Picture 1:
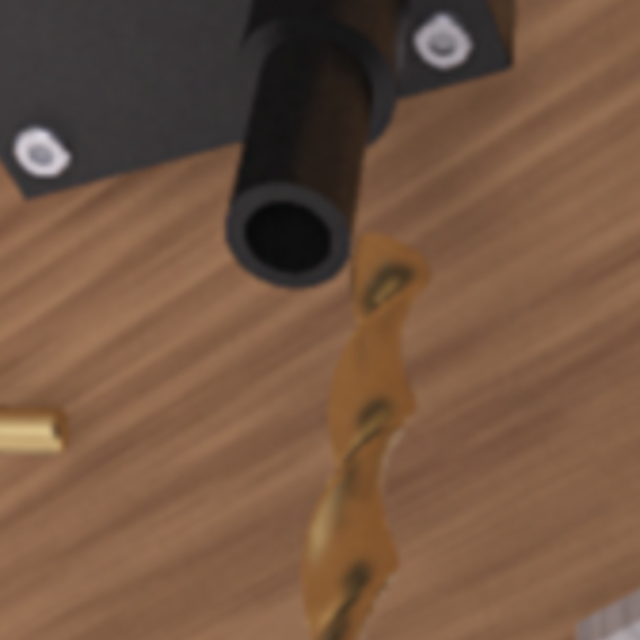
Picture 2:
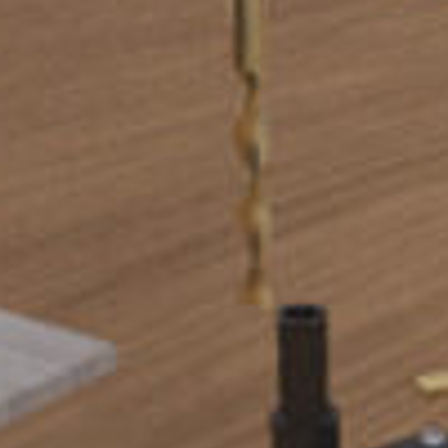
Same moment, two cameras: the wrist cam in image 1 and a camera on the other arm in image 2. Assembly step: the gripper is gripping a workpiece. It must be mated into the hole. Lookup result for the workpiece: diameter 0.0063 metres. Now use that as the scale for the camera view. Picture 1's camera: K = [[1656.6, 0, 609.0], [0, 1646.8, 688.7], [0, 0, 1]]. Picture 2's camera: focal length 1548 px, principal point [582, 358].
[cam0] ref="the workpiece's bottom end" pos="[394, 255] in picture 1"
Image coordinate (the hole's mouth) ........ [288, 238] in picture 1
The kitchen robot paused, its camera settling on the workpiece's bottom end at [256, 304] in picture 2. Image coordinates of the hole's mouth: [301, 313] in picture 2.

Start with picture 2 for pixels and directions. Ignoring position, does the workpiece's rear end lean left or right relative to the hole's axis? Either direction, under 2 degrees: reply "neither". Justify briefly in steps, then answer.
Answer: Leading end at [256, 304]
50 mm back along its center line: [248, 45]
If it were straight, that would be at [244, 43]
The difference has a component of 3.9 px right
At about 5.8 px/mm, that's 3.9 / 5.8 = 0.7 mm
Its rear end leans asin(0.7 / 50) = 1° that way, so its leading end points left
So: neither

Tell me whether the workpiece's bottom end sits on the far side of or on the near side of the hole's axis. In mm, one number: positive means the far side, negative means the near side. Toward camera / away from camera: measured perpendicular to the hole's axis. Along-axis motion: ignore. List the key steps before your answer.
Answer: Picture 2: leading end at [256, 304], hole at [301, 313]
Picture 1: leading end at [394, 255], hole at [288, 238]
Let g be the gap along the axis, d the offset away from picture 2's camera, and s the offset to the right in picture 2
s ≈ -8.4 mm
In picture 2 it looks 1.8 mm out along the axis: 0.92 g + 0.39 d + 0.01 s = 1.8
In picture 1 it looks -0.6 mm out along the axis: 0.6 g + 0.8 d + 0.06 s = -0.6
Solving: g = 3.1 mm, d = -2.4 mm
So: -2.4
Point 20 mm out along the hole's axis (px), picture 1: [256, 404]
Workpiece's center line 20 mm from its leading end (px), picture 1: [370, 422]
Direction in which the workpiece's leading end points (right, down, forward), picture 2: [-0.06, 0.90, 0.43]
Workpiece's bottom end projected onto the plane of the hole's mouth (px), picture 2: [257, 319]
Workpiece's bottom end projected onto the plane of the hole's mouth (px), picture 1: [397, 232]
